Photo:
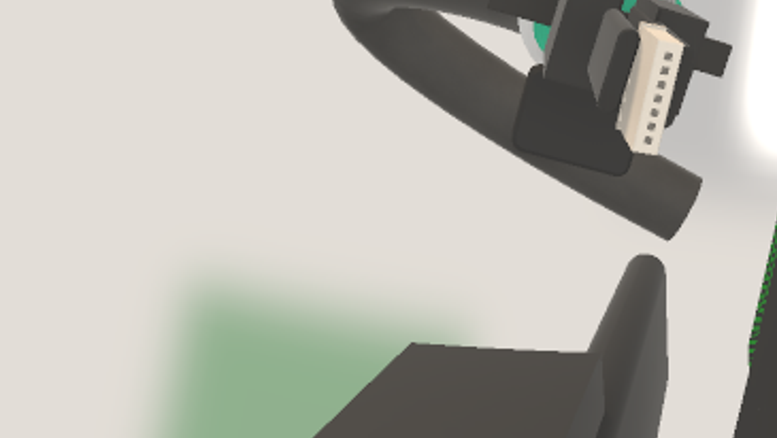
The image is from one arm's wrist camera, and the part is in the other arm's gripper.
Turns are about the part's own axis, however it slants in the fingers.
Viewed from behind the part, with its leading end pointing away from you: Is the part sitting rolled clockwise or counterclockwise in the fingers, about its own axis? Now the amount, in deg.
5° clockwise
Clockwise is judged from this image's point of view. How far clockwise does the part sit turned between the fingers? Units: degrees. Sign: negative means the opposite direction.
-5
